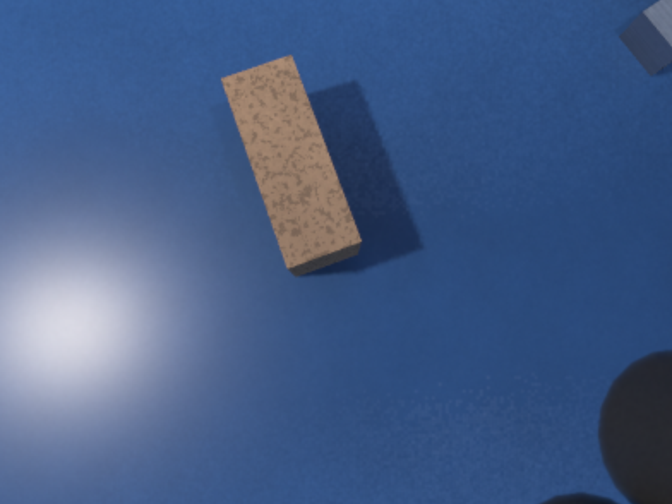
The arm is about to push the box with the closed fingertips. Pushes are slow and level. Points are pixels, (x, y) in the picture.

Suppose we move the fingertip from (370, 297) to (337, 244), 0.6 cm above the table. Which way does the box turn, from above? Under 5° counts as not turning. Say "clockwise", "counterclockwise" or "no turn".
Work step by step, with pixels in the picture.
In the picture, it goes mostly up.
The center of mass is at (293, 172). Projected to the push's height, it's at (296, 180).
The push's line passes through the center of mass.
Pushing up, through the center of mass, slides it with almost no turn.
Answer: no turn
